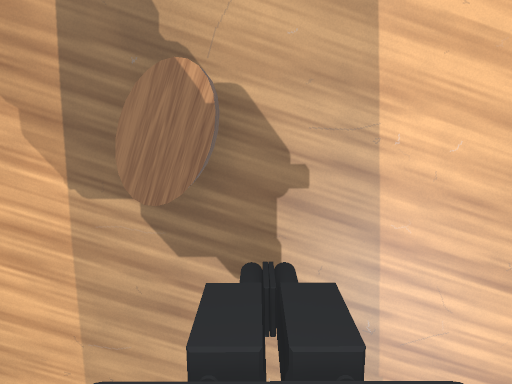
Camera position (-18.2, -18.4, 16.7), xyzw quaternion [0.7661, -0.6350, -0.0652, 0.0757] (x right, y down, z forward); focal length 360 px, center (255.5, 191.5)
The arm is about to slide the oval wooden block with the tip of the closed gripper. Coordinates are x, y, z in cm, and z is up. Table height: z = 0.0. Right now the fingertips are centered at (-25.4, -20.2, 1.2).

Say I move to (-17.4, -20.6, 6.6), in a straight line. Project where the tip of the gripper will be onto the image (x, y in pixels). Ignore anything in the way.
(341, 106)

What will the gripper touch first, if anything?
Nothing

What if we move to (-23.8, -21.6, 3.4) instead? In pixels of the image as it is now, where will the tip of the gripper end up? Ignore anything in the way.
(311, 277)

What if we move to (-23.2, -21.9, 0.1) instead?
(310, 238)
